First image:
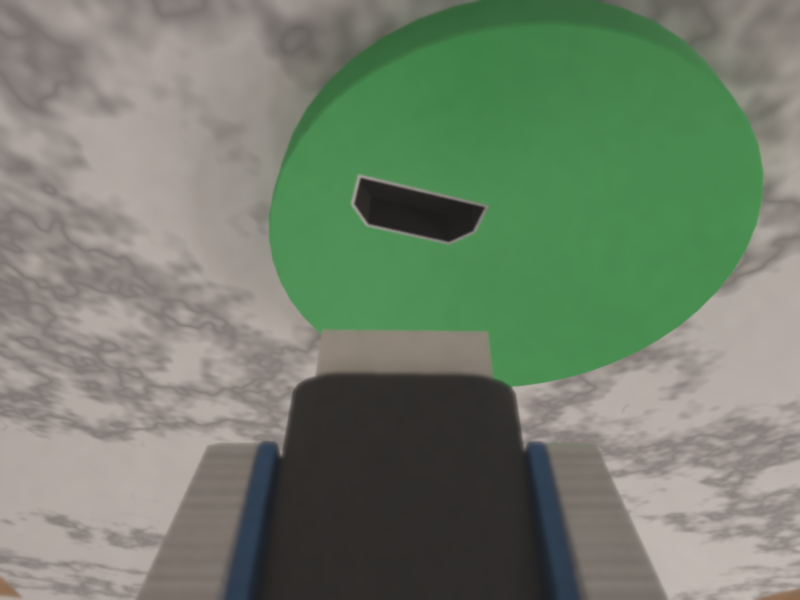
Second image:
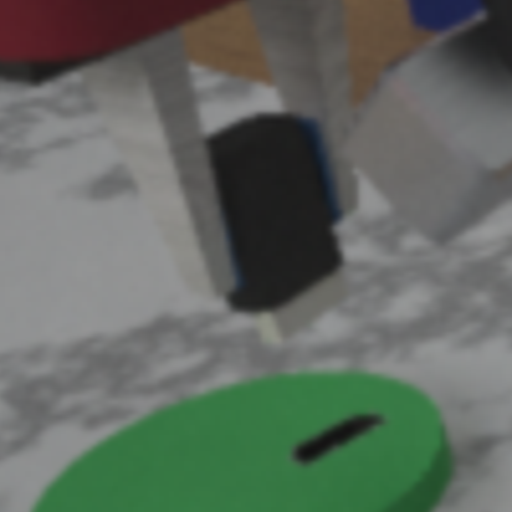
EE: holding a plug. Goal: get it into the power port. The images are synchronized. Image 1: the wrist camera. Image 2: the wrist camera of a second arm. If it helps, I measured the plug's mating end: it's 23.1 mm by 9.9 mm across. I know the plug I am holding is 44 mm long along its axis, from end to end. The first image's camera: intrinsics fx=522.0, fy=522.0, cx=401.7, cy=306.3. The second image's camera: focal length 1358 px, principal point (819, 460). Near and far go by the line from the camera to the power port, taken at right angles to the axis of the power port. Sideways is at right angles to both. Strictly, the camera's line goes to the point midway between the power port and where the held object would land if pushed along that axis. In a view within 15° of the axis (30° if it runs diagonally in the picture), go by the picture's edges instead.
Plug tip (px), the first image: (404, 349)
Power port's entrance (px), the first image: (416, 213)
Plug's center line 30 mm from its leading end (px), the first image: (401, 572)
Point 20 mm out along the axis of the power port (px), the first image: (414, 293)
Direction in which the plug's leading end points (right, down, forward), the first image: [0.01, -0.76, 0.64]
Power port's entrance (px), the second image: (335, 436)
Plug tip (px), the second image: (301, 318)
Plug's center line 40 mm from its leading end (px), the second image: (241, 152)
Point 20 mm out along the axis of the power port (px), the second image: (310, 364)
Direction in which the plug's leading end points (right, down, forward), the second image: [0.11, 0.83, 0.55]
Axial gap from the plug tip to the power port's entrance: 31.6 mm
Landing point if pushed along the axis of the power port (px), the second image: (340, 434)
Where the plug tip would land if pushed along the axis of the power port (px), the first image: (409, 211)
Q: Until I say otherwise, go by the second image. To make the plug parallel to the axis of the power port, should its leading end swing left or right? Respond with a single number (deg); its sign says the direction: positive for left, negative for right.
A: 1
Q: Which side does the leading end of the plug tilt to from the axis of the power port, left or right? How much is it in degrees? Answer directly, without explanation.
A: Right, 1 degree
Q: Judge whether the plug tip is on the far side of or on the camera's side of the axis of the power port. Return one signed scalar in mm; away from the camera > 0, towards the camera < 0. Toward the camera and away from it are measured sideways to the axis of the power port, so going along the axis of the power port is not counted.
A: 0.5
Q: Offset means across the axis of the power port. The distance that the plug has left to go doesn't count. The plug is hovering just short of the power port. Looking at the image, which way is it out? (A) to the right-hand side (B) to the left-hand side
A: A
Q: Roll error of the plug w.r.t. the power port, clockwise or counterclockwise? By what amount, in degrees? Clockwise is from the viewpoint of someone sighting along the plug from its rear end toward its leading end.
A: Counterclockwise, 15 degrees
